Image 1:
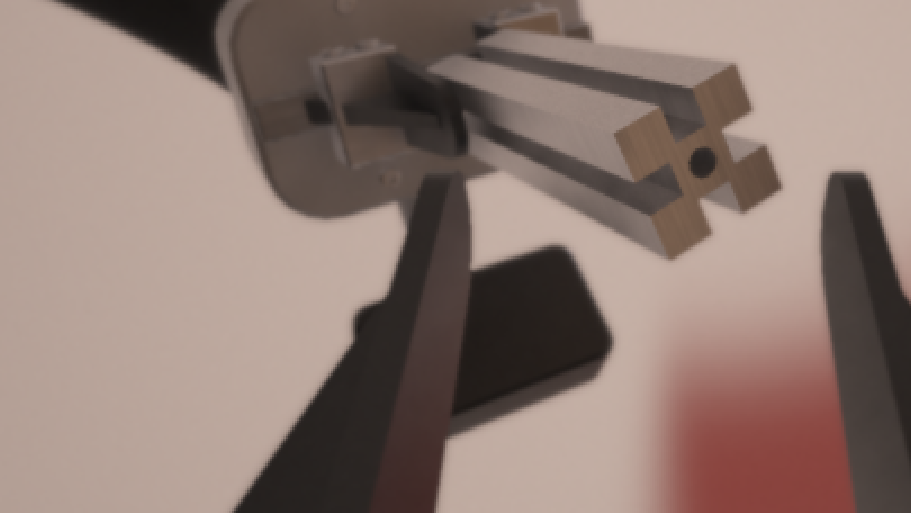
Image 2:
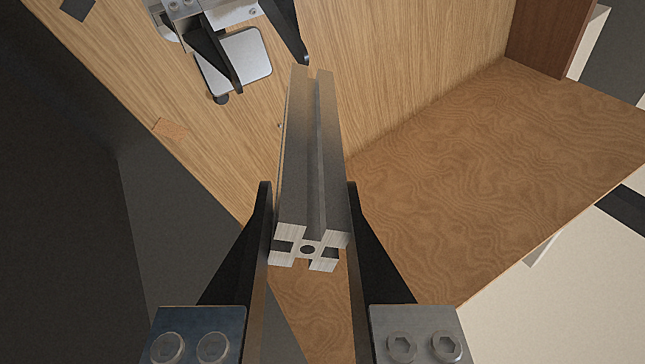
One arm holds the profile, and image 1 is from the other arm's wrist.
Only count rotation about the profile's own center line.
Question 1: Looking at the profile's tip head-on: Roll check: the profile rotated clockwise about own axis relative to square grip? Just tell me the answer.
no
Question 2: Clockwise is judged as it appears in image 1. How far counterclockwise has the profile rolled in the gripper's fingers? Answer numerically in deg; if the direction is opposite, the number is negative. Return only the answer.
13
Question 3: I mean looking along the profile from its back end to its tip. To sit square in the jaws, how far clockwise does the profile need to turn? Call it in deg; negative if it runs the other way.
-13
